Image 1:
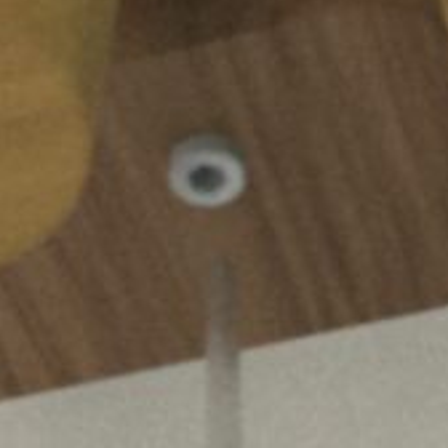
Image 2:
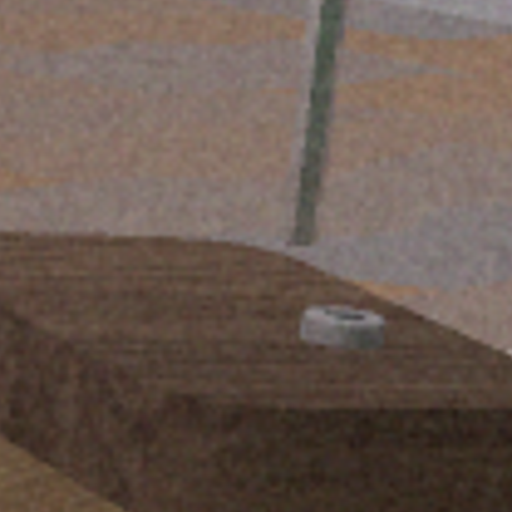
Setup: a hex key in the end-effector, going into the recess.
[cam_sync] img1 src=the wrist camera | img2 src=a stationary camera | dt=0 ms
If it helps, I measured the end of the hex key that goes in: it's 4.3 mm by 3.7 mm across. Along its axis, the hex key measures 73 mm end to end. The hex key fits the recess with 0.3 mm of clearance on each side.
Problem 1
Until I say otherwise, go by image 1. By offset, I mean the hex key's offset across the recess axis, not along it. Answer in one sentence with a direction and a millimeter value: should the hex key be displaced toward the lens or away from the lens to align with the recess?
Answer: It should be displaced 6.3 mm toward the lens.
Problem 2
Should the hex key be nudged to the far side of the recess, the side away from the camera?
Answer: No
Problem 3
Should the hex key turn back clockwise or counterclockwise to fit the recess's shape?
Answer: counterclockwise
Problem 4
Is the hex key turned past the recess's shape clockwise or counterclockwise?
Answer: clockwise
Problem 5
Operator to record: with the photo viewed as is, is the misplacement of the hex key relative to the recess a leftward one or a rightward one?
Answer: Rightward
